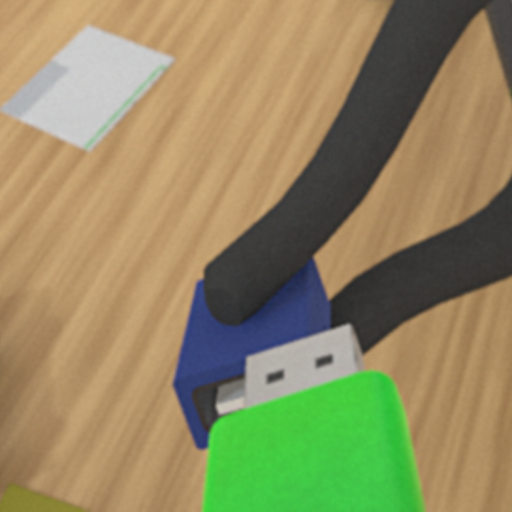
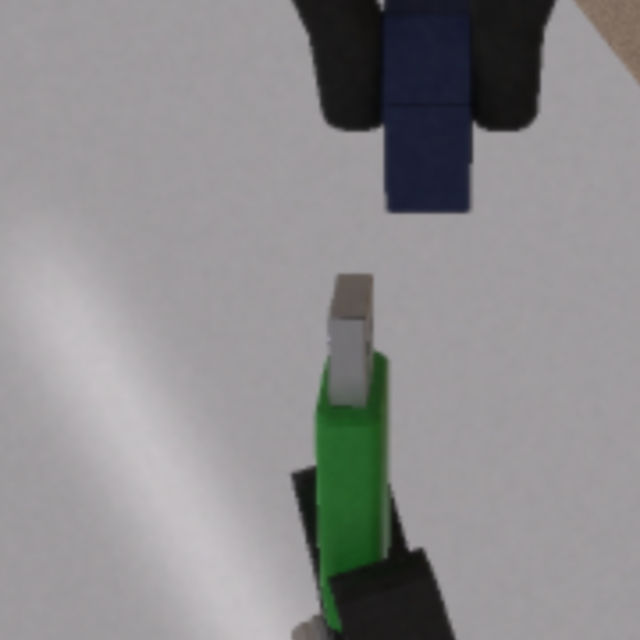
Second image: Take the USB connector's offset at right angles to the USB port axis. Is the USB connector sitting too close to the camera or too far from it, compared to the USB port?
Too close
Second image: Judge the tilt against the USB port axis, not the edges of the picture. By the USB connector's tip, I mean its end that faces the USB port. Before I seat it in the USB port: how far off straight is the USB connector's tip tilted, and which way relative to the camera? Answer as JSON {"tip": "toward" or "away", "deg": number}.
{"tip": "away", "deg": 3}
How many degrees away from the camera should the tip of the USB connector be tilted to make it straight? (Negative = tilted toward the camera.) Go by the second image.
-3°
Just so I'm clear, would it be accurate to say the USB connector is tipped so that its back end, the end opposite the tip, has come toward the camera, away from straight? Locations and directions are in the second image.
Yes
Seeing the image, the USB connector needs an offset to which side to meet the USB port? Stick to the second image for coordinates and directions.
The right
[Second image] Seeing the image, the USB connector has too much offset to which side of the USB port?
The left
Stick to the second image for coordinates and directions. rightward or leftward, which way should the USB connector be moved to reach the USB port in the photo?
rightward
